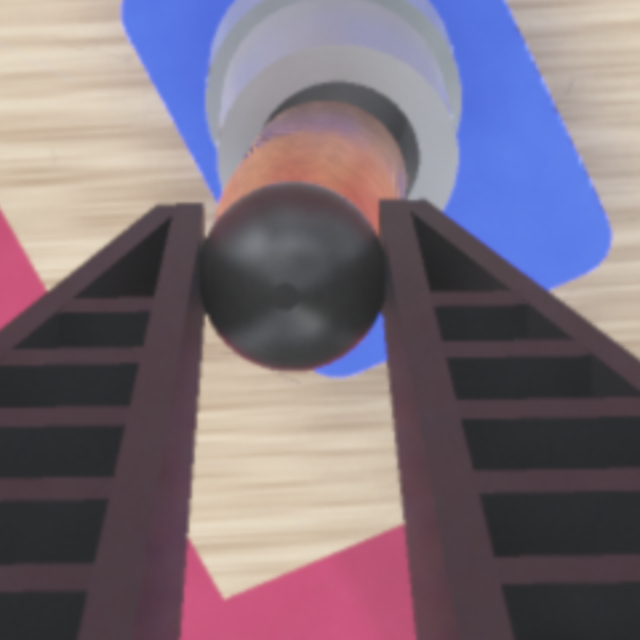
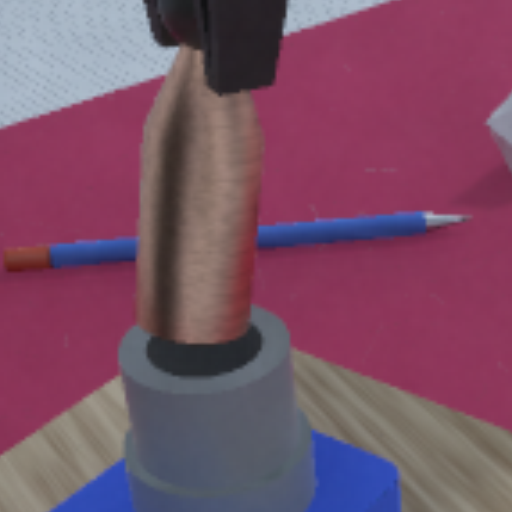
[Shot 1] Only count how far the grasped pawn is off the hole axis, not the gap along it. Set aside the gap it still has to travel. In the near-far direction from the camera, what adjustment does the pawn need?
Move it nearer the camera.
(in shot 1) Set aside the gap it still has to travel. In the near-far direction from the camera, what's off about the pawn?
It's too far from the camera.
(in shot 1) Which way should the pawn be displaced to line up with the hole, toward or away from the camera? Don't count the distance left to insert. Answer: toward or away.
toward
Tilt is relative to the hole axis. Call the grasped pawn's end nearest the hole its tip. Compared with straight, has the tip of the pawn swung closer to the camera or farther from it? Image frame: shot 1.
farther
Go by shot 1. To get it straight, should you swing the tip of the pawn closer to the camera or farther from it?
closer
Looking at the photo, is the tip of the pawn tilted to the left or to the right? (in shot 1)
To the right.
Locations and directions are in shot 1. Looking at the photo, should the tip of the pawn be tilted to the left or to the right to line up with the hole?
To the left.
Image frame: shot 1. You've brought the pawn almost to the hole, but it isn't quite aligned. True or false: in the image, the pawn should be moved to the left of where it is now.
False
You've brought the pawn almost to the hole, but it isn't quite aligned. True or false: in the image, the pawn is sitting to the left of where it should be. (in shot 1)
True
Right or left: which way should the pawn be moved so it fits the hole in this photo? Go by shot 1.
right
